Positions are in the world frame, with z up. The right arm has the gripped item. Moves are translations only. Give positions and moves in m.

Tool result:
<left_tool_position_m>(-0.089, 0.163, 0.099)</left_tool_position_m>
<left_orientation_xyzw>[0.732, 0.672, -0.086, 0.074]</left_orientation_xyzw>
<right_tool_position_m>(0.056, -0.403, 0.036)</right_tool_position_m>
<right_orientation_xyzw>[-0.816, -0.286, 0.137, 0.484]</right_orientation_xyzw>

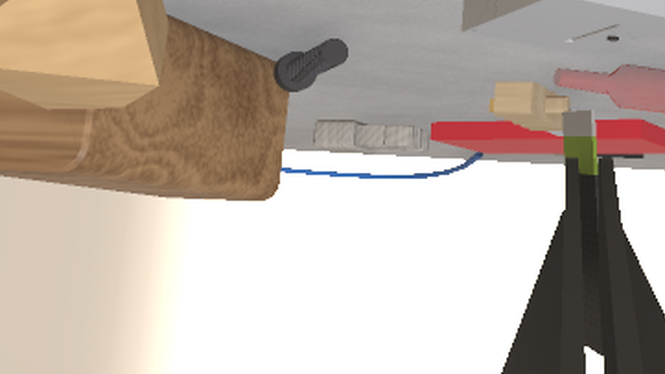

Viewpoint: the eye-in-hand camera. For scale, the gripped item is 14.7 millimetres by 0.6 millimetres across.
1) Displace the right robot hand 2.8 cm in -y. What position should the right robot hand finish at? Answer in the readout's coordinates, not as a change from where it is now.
(0.056, -0.431, 0.036)
